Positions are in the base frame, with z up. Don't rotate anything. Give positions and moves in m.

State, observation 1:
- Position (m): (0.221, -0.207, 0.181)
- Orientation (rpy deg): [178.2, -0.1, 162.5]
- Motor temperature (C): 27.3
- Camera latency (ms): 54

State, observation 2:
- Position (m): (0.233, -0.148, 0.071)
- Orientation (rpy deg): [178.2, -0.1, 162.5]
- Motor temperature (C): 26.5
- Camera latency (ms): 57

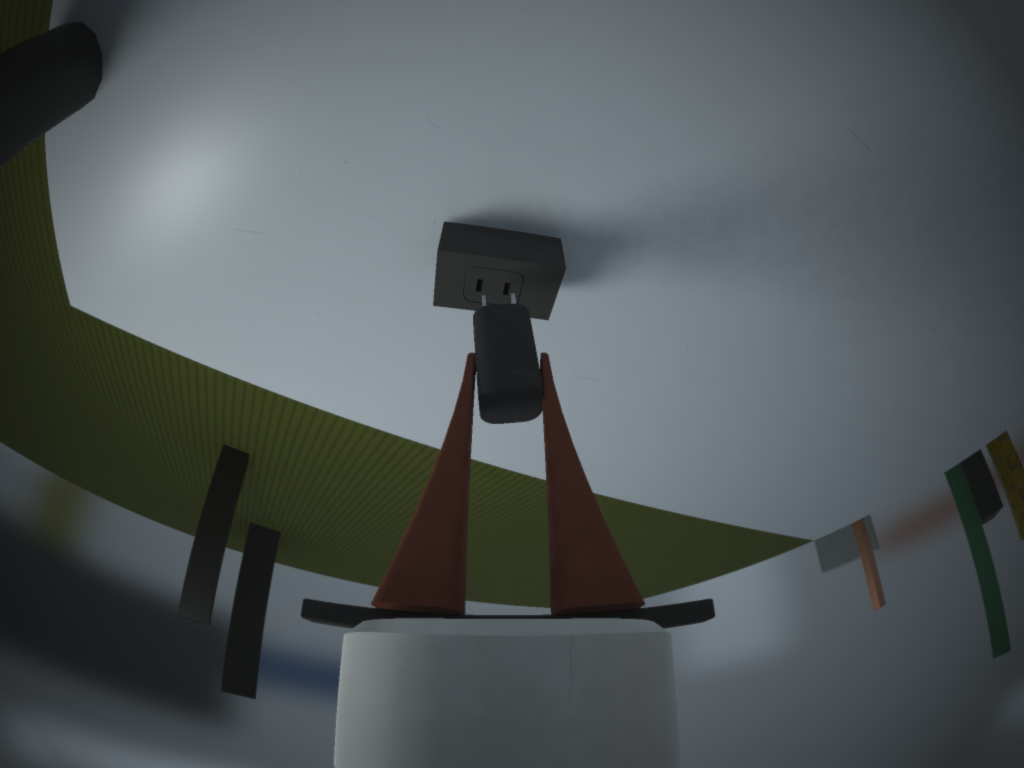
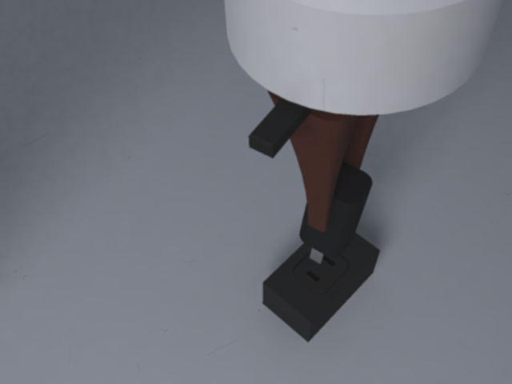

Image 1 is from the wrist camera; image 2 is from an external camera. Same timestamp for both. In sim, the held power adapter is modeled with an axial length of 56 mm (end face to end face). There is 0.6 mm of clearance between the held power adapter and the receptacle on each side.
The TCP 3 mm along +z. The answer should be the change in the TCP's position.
(0.000, 0.000, 0.003)
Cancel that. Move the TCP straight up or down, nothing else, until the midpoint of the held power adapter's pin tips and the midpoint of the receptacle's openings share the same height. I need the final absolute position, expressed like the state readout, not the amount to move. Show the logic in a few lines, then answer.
Now at (0.233, -0.148, 0.071)
Move by (0.000, 0.000, -0.011)
x: 0.233 + 0.000 = 0.233
y: -0.148 + 0.000 = -0.148
z: 0.071 - 0.011 = 0.060
Final answer: (0.233, -0.148, 0.060)
